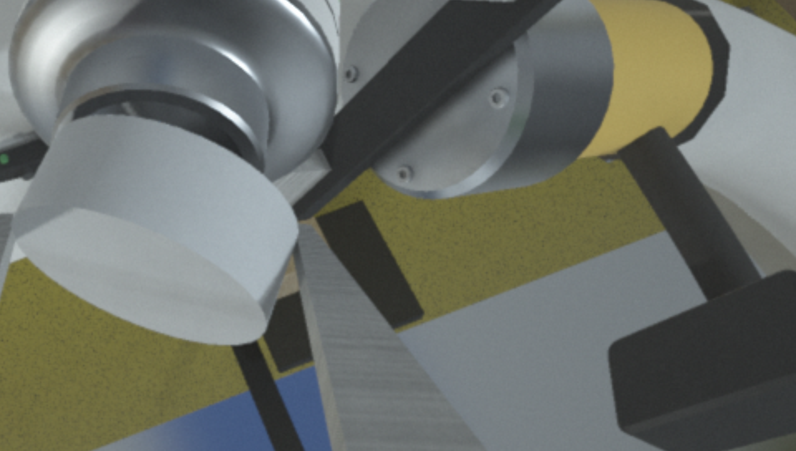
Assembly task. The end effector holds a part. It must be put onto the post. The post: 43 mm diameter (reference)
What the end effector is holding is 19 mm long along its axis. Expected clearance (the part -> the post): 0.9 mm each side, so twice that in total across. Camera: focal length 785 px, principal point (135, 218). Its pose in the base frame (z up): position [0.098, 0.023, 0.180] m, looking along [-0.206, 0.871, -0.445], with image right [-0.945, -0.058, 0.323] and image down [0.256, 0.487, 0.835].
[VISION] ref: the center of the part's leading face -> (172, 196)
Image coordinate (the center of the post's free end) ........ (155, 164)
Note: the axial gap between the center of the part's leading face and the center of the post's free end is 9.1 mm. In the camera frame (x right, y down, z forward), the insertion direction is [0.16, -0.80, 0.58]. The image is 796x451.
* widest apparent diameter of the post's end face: 208 px
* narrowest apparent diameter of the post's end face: 132 px
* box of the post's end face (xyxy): [54, 89, 259, 225]
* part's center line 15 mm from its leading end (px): (142, 264)
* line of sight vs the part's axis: 64 degrees
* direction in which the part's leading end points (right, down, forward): [0.38, -0.84, 0.40]
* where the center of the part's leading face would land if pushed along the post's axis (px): (178, 159)
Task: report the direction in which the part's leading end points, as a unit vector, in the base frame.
[-0.65, -0.08, -0.75]
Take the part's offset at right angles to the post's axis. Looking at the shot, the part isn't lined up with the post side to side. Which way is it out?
Right
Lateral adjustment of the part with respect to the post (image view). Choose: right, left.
Left
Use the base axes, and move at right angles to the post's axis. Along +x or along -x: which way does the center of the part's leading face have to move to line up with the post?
+x
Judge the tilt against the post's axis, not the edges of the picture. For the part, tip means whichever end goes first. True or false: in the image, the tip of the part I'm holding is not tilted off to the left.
True
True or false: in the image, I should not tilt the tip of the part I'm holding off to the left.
False
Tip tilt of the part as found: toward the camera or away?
As found, the tip is tilted 11° toward the camera.
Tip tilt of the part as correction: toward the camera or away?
As correction, the tip should be tilted 11° away from the camera.
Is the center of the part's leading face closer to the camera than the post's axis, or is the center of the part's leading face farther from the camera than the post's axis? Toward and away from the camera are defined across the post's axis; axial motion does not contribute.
closer
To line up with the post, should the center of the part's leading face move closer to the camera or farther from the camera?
farther
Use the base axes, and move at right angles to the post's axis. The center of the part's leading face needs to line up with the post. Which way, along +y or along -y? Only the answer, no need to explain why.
+y
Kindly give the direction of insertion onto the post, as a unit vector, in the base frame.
[-0.48, 0.10, -0.87]
